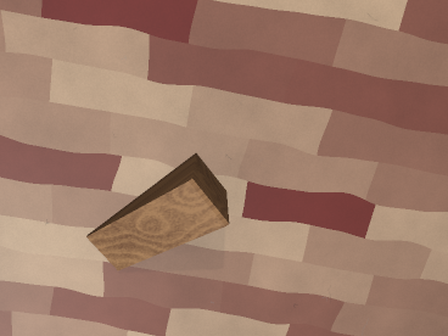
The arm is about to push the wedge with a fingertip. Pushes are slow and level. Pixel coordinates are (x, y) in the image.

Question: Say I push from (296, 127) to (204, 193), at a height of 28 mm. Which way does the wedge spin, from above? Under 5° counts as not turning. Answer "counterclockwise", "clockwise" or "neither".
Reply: neither
